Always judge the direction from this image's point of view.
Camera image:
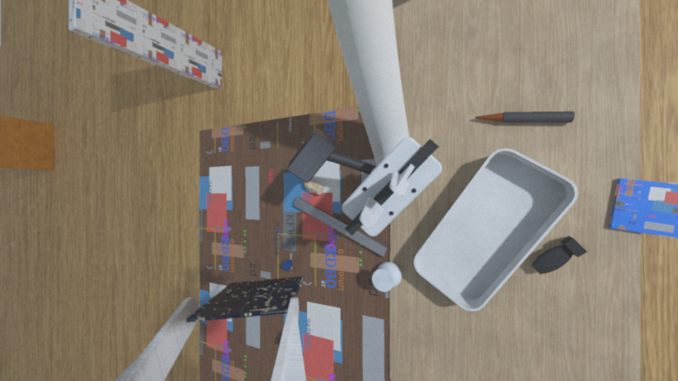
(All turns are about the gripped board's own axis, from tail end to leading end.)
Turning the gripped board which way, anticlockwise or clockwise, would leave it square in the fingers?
clockwise
